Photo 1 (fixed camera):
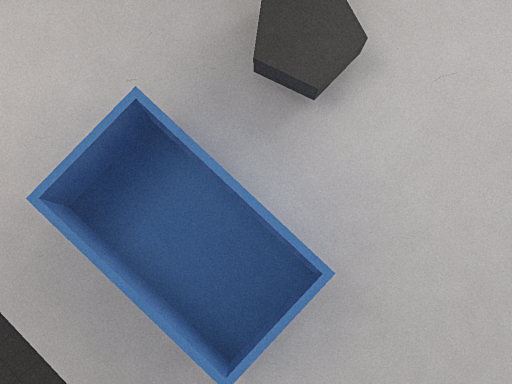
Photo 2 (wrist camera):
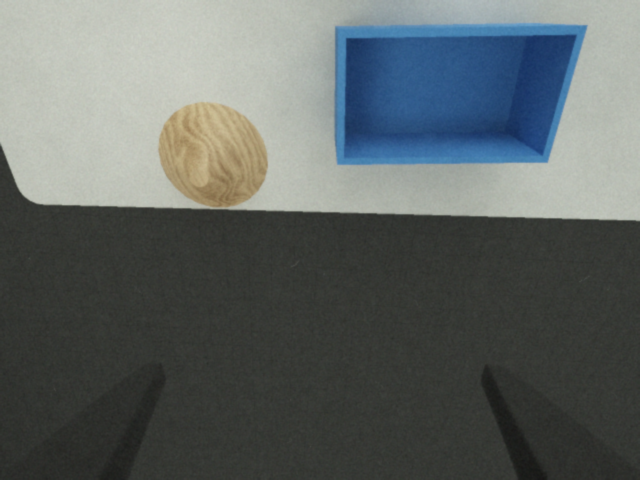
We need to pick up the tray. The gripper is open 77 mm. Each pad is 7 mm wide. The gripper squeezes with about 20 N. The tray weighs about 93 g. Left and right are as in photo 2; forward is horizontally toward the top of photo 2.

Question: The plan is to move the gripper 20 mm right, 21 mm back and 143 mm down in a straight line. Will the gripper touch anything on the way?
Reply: No
